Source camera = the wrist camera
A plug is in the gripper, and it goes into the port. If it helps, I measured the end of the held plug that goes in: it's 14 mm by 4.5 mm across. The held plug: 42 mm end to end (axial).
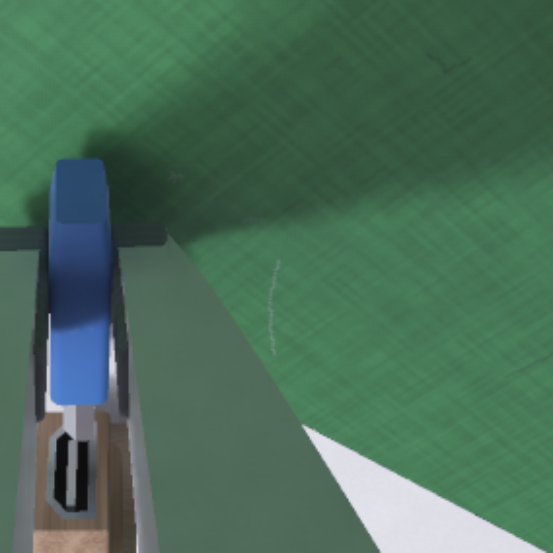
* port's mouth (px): (71, 468)
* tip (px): (78, 402)
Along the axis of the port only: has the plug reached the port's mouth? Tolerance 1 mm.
no
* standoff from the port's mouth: 8 mm
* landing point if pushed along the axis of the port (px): (78, 437)
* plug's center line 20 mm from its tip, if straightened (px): (76, 307)
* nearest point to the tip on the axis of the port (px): (71, 432)
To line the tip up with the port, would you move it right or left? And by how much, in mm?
left, 1 mm
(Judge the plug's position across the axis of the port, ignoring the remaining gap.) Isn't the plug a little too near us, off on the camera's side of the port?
No
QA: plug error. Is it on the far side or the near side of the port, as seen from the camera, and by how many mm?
Far side, 5 mm
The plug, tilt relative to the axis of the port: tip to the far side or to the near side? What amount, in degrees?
0 degrees
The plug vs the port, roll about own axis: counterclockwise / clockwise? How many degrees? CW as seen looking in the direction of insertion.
counterclockwise, 2 degrees
